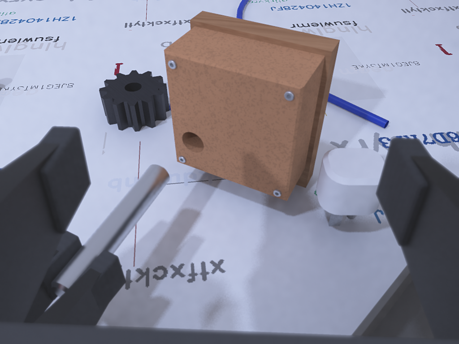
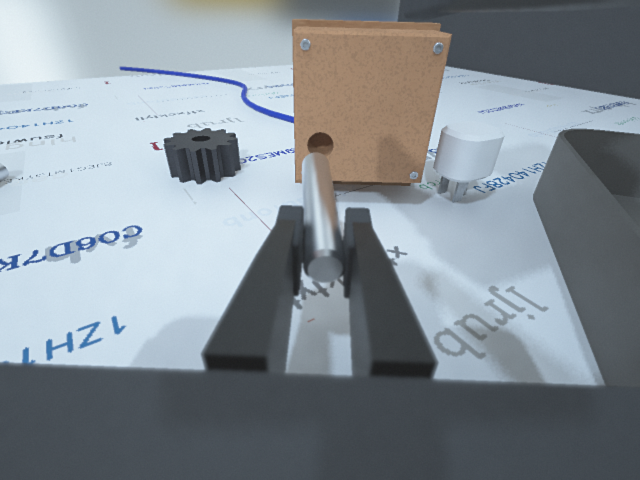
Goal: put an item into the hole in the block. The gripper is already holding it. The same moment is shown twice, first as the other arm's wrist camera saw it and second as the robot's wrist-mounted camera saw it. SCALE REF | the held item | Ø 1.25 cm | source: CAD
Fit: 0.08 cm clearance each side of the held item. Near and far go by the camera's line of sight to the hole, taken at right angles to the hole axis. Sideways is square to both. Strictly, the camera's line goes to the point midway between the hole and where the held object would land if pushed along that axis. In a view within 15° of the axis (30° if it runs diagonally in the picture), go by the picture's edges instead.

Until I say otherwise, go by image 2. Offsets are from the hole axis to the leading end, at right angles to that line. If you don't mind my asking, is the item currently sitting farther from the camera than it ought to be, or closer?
closer
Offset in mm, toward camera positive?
1.0 mm
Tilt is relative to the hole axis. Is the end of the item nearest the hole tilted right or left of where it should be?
left
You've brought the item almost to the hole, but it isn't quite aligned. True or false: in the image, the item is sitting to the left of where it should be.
True
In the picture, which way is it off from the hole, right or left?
left
